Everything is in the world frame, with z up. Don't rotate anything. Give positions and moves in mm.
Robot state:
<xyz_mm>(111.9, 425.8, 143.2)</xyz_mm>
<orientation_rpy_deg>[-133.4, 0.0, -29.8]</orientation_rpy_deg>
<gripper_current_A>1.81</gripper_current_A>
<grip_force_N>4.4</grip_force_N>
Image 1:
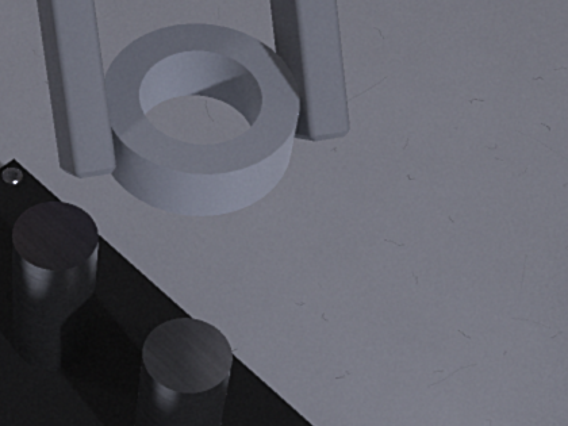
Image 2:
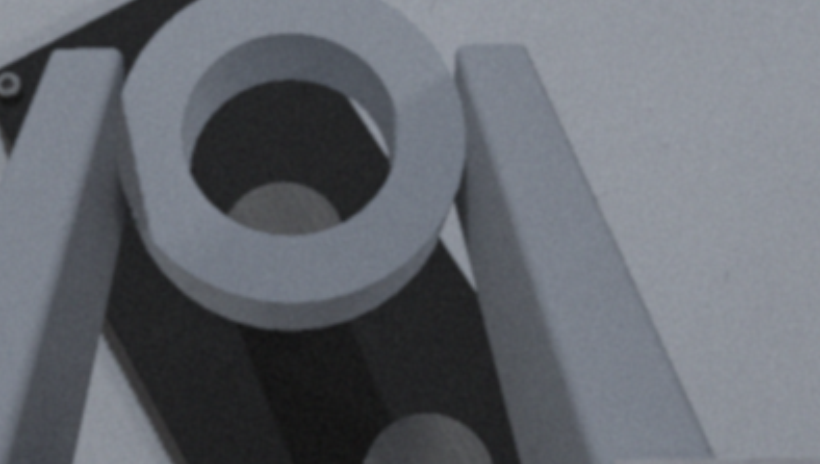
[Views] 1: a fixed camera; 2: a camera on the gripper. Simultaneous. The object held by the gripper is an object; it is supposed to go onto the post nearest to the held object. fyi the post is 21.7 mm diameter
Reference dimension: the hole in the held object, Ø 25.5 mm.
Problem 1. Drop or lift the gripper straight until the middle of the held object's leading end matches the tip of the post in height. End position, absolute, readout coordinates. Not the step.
(111.9, 425.8, 75.9)
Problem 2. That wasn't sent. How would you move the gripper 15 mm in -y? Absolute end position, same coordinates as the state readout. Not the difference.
(111.9, 410.8, 143.2)
